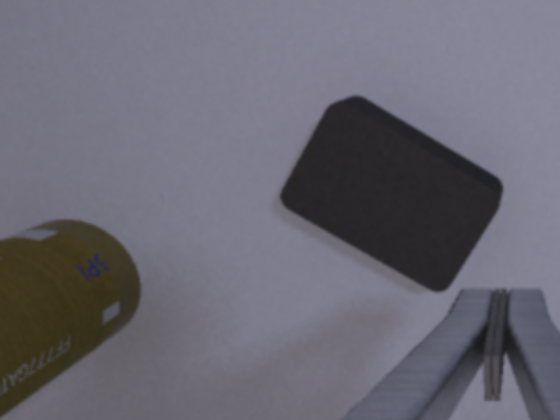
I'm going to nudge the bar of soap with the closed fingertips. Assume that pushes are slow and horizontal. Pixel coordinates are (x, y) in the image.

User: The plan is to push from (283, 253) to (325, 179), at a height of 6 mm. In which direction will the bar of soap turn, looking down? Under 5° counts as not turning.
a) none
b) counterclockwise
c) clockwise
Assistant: c
